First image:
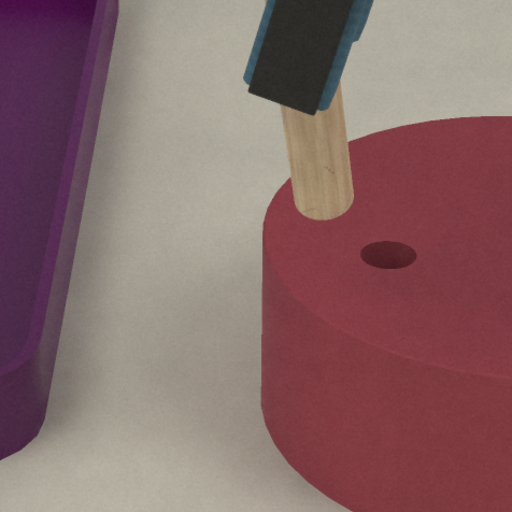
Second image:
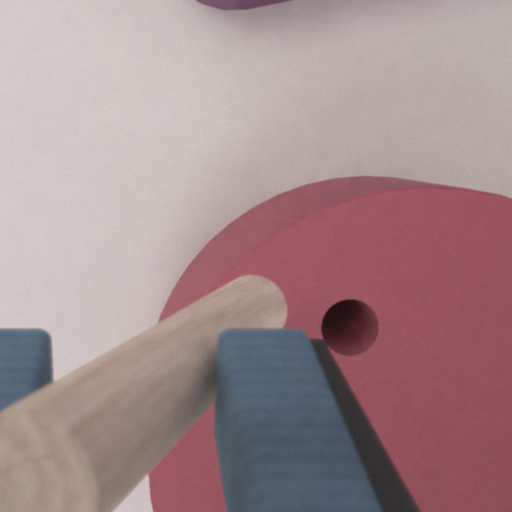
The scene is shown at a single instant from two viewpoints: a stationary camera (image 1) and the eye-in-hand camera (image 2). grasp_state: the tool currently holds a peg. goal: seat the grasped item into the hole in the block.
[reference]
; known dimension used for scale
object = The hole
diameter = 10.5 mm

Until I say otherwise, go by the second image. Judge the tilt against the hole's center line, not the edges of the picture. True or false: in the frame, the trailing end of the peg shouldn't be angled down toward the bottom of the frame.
False
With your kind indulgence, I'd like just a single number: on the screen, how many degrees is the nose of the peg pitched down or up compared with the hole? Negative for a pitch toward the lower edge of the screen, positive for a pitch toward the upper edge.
-2°
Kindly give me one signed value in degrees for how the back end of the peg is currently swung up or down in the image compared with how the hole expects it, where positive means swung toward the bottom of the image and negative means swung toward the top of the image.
-2°
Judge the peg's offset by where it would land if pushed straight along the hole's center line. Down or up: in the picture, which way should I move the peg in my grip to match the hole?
down
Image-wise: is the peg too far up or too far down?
Too far up
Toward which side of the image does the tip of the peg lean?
Right
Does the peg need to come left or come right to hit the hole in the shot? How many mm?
Right, 21 mm
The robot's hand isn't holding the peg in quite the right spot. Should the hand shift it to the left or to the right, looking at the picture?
It should shift it to the right.
